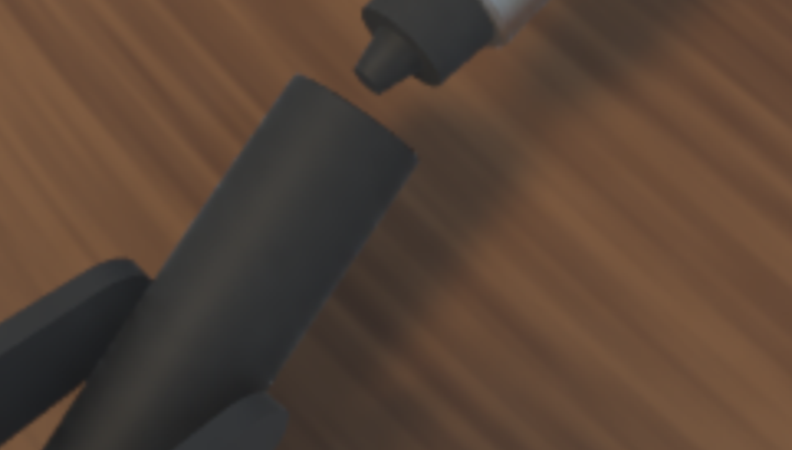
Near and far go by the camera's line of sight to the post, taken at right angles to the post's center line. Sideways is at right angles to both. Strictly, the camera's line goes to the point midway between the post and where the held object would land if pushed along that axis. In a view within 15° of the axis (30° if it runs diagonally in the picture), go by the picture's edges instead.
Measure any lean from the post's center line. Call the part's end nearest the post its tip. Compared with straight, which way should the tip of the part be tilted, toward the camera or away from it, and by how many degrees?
Away from the camera, 4.3°
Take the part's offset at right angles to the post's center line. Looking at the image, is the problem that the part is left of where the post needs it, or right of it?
It's right of it.
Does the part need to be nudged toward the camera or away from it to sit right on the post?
Toward it
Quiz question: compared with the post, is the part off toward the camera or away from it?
Away from it
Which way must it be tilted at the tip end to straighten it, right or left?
right
